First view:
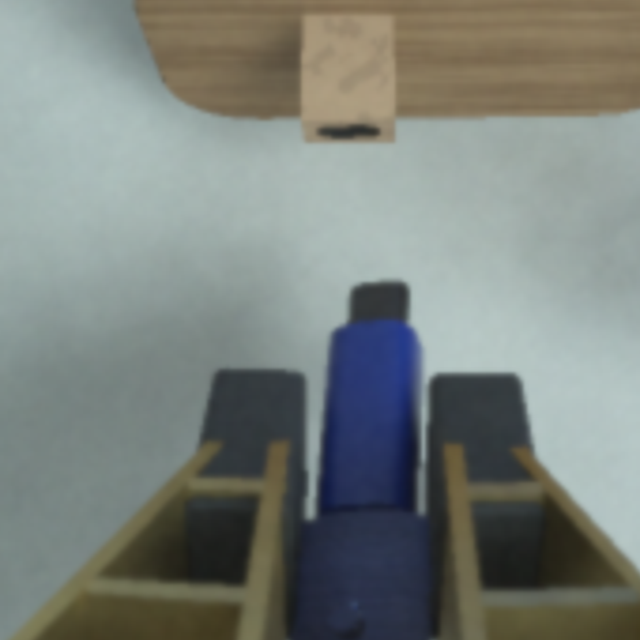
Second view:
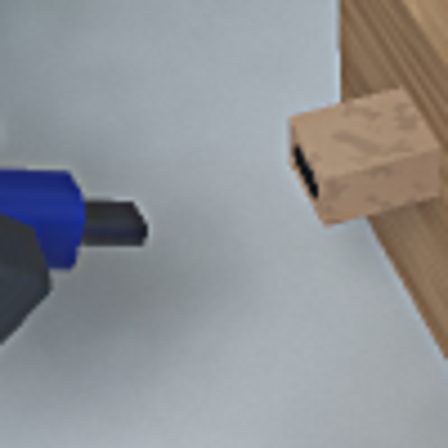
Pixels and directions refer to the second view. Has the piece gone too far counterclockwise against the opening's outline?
Yes
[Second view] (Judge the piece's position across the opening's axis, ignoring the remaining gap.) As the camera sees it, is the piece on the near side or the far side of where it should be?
the near side
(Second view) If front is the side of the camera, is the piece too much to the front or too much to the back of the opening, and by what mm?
Too much to the front, 4.5 mm.
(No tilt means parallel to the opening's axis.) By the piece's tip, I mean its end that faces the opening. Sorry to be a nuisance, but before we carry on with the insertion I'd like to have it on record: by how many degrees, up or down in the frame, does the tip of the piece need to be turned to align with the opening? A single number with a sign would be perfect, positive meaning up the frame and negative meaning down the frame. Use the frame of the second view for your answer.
+16°
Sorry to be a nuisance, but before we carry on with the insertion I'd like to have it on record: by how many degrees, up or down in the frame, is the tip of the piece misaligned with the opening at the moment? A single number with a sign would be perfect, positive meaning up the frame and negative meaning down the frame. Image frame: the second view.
-16°
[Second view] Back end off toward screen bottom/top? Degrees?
Toward screen top, 16°
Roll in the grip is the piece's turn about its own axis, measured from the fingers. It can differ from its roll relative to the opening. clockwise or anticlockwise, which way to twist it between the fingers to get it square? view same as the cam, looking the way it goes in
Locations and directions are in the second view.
clockwise
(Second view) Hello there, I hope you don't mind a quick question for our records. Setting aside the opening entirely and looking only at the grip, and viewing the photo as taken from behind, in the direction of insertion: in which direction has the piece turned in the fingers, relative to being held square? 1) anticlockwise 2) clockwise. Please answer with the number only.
1
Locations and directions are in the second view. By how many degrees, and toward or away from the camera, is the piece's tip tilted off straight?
13 degrees, away from the camera.
